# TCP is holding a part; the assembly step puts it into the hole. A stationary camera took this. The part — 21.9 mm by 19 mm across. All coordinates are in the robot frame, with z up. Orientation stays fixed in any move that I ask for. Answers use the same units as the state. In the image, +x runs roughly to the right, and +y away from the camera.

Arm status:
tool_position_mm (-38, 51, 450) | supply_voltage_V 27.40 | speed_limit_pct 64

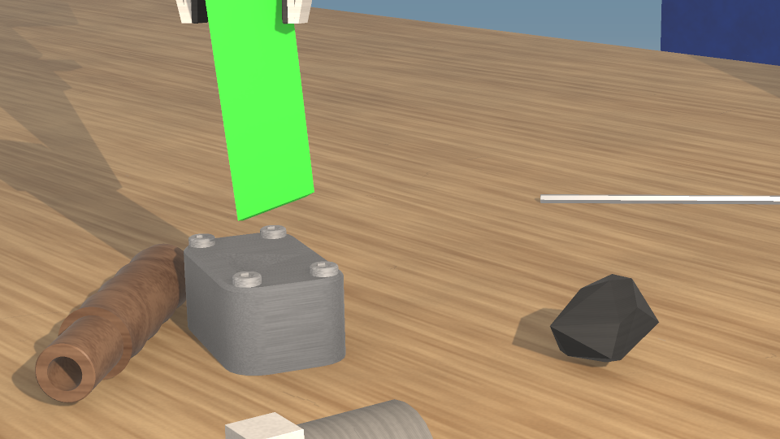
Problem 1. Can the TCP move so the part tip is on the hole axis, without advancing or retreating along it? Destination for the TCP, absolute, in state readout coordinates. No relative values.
(-41, 47, 450)
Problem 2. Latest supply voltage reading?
27.40 V
